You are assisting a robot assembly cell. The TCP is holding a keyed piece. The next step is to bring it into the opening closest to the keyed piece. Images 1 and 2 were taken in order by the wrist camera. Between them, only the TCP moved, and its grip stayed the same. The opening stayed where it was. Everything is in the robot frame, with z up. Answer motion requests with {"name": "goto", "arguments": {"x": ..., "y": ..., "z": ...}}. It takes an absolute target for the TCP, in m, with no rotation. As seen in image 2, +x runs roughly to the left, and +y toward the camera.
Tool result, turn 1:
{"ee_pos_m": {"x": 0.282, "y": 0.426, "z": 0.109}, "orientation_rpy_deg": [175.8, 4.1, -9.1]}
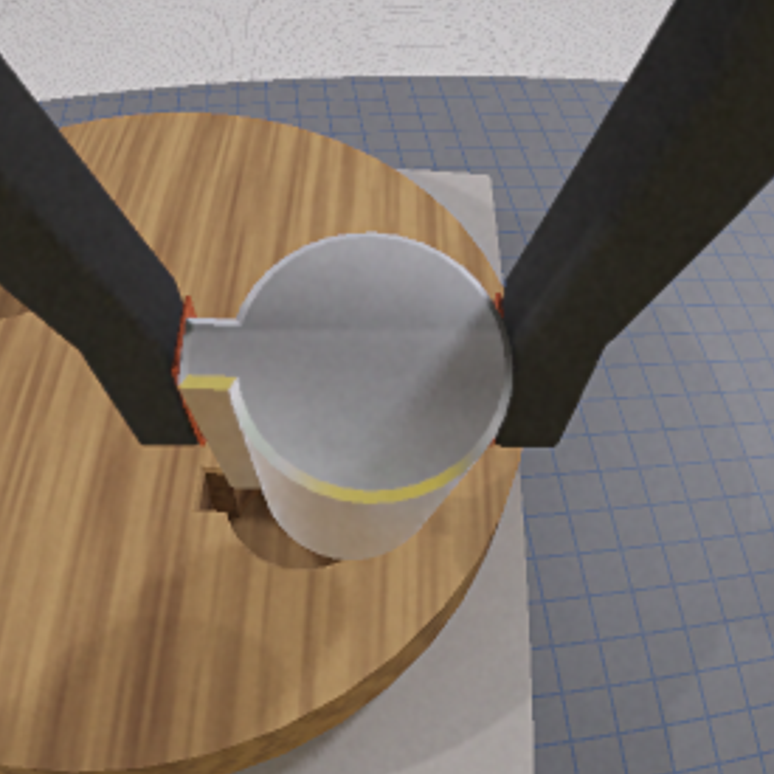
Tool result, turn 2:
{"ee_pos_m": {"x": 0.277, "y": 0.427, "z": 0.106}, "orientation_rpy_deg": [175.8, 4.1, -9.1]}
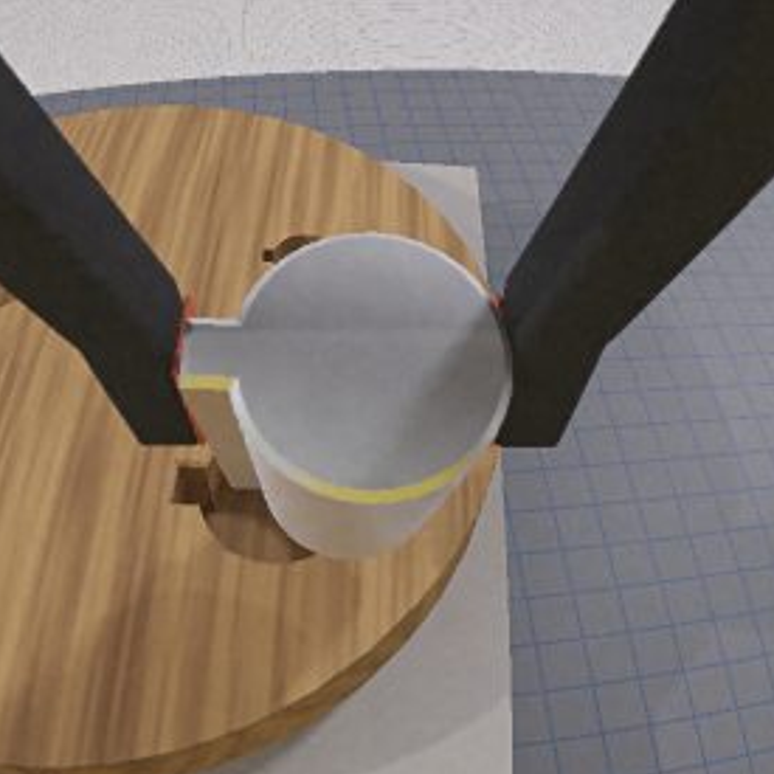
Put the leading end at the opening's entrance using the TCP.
{"name": "goto", "arguments": {"x": 0.291, "y": 0.417, "z": 0.086}}
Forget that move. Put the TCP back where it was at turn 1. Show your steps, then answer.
Now at {"x": 0.277, "y": 0.427, "z": 0.106}
Move by {"x": 0.005, "y": -0.001, "z": 0.003}
x: 0.277 + 0.005 = 0.282
y: 0.427 - 0.001 = 0.426
z: 0.106 + 0.003 = 0.109
Answer: {"name": "goto", "arguments": {"x": 0.282, "y": 0.426, "z": 0.109}}
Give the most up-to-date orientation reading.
[175.8, 4.1, -9.1]
